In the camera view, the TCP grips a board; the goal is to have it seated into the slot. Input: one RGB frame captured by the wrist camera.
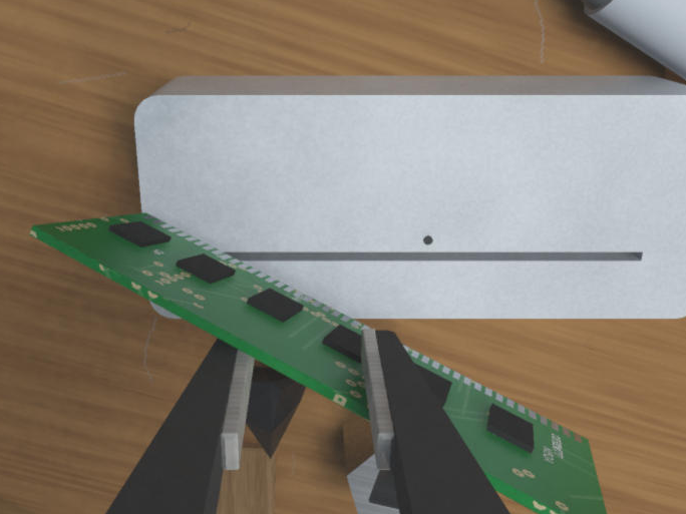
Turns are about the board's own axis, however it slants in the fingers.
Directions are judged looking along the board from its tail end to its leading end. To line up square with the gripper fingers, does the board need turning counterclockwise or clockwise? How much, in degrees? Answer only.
Counterclockwise, 23.9°

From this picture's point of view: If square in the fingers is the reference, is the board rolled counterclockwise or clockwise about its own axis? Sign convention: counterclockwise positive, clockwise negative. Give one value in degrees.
-23.9

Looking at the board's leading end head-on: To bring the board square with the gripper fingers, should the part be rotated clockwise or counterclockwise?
Clockwise
